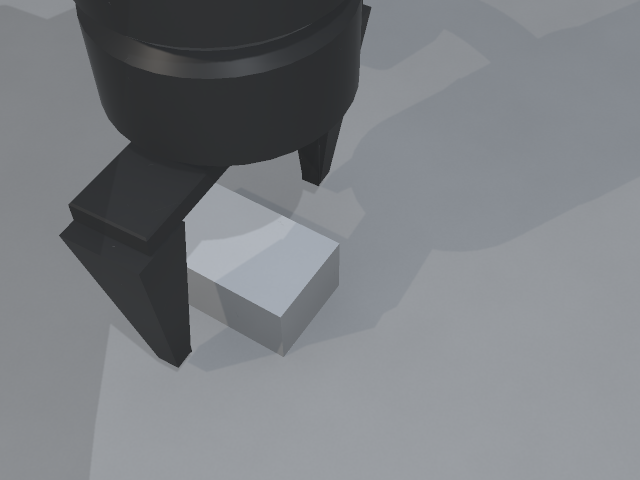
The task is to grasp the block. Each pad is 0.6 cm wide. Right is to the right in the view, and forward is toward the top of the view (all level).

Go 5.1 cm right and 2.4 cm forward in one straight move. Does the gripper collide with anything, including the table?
Yes
